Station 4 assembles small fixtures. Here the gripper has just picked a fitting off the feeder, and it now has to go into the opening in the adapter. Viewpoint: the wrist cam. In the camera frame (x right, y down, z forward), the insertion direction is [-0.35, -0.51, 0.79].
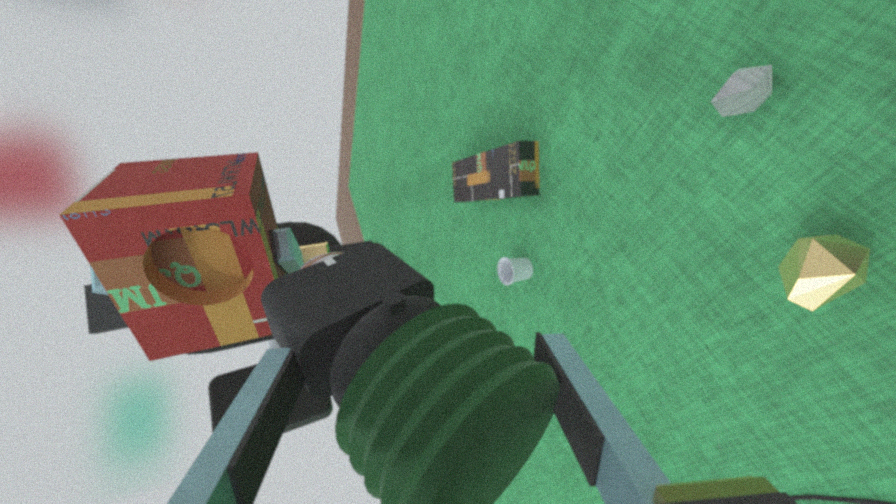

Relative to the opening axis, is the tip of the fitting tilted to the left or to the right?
Left

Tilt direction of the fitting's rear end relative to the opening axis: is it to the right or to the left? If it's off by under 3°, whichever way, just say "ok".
Right
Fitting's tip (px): (322,279)
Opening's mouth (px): (201,268)
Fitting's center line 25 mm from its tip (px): (365,324)
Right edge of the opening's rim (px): (253,271)
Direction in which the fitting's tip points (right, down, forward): [-0.66, -0.43, 0.61]
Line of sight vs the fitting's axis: 40°
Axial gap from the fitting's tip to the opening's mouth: 0.51 cm
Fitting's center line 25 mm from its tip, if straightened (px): (330,335)
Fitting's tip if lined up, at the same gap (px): (197,278)
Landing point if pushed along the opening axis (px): (320,270)
